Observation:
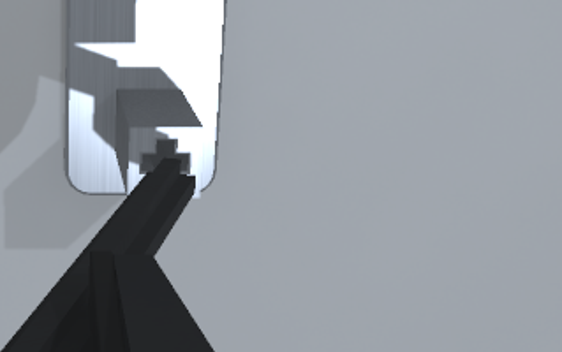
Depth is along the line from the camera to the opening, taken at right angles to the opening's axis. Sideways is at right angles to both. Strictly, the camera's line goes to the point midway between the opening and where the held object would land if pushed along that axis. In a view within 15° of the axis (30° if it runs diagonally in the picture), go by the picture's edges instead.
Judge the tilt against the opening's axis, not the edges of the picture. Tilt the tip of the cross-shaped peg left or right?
Left

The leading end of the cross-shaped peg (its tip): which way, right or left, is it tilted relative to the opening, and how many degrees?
Right, 16.1°

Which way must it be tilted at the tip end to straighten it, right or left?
left

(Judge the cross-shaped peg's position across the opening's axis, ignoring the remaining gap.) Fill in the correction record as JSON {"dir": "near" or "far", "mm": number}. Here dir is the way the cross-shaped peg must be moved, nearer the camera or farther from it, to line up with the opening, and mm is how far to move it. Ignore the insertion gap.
{"dir": "far", "mm": 1.4}

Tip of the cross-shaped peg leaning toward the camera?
No

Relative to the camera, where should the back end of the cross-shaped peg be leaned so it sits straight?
Away from the camera
